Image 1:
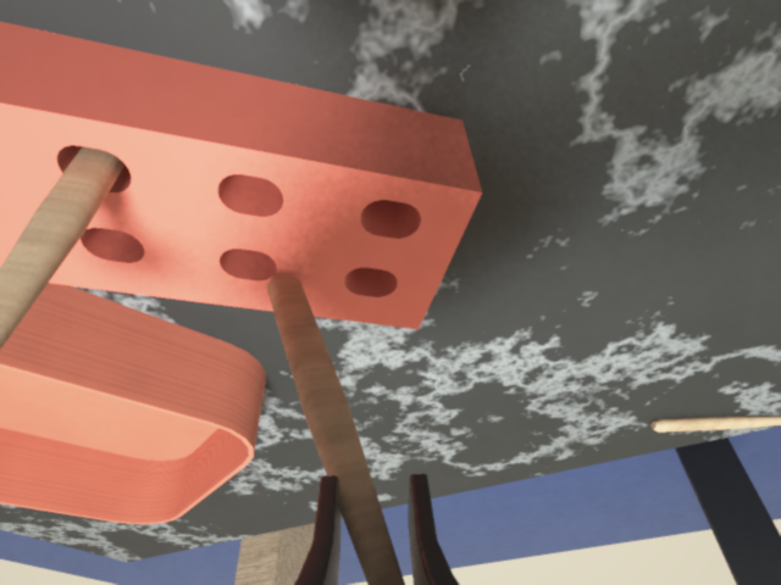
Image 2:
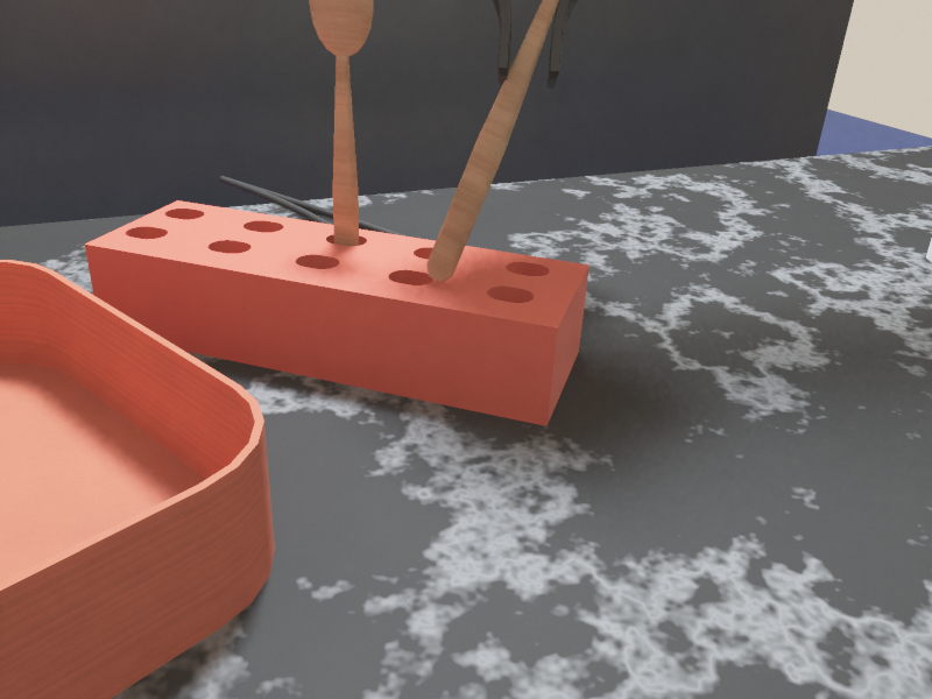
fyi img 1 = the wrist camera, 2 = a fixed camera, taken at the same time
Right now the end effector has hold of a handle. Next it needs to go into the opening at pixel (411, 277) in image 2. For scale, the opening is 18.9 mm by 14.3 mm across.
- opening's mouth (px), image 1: [248, 265]
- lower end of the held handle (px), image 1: [281, 279]
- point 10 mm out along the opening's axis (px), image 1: [243, 286]
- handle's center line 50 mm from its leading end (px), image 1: [319, 389]
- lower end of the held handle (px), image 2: [436, 278]
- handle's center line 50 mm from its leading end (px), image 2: [483, 162]
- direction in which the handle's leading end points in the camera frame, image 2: [-0.38, 0.86, 0.35]
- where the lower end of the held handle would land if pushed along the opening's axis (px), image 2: [436, 283]
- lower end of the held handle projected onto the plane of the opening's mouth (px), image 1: [282, 274]
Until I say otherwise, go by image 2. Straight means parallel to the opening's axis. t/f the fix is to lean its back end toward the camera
true
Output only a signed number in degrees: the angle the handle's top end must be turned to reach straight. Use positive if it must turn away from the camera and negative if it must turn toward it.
-5
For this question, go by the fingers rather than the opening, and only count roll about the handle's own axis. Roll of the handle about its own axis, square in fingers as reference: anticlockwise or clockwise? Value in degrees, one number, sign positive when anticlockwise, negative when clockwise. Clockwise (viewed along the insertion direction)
-13
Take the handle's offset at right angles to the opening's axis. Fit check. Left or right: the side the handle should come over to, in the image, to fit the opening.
Left
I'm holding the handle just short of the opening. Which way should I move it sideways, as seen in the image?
Left.
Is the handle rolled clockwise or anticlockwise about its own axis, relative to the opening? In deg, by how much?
clockwise, 2°
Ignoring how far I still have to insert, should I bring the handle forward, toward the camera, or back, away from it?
I should bring it back.
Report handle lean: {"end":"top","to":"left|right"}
{"end":"top","to":"right"}
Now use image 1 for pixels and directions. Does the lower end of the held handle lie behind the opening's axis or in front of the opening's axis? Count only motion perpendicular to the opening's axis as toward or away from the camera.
behind
